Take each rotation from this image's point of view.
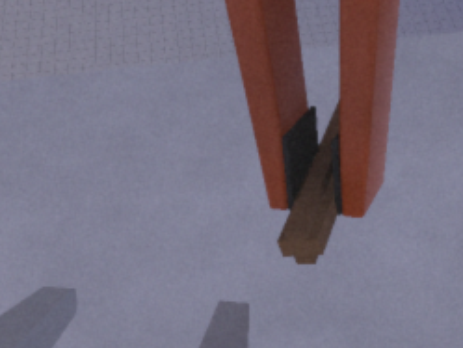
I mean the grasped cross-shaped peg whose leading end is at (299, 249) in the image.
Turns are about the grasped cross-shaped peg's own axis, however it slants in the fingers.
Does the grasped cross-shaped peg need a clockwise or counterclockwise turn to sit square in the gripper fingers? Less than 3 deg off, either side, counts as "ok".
Clockwise
